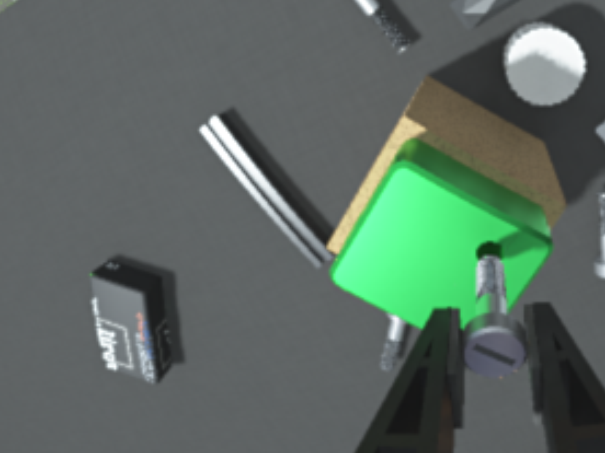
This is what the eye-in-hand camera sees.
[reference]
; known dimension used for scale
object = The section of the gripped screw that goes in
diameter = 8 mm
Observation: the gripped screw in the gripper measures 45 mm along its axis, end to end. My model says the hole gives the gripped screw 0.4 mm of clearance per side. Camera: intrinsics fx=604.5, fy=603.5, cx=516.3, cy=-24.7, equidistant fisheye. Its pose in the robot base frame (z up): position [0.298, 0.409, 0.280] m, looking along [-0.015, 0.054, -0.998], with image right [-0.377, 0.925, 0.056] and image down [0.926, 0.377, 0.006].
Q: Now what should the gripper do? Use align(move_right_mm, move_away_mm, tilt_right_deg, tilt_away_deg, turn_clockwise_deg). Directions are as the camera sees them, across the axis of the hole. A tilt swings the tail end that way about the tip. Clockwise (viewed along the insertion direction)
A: align(0.0, -0.3, 0, 0, 0)
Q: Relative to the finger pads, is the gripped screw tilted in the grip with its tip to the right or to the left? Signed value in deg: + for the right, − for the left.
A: 0
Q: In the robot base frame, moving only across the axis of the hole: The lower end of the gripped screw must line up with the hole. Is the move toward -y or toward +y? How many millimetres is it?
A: -y, 0.1 mm
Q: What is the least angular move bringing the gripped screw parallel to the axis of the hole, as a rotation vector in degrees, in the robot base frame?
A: [0, 0, 0]
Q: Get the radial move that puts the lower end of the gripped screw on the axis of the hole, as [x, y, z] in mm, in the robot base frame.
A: [-0.3, -0.1, 0.0]
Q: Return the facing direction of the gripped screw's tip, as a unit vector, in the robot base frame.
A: [0.00, 0.00, -1.00]
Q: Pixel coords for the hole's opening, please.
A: (490, 253)
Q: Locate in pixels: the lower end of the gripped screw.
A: (490, 266)
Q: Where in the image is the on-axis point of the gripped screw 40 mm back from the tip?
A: (493, 343)
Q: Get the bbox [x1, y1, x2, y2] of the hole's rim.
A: [475, 240, 504, 265]
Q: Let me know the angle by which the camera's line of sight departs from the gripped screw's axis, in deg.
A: 28°
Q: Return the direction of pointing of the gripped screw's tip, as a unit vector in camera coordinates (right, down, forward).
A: [-0.06, -0.01, 1.00]
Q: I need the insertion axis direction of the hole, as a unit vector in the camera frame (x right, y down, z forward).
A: [-0.06, -0.01, 1.00]
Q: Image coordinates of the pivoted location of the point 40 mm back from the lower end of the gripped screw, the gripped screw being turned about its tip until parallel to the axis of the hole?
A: (493, 343)
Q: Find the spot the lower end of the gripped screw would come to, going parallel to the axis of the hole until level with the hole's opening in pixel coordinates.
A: (490, 254)
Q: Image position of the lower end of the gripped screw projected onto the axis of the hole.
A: (490, 265)
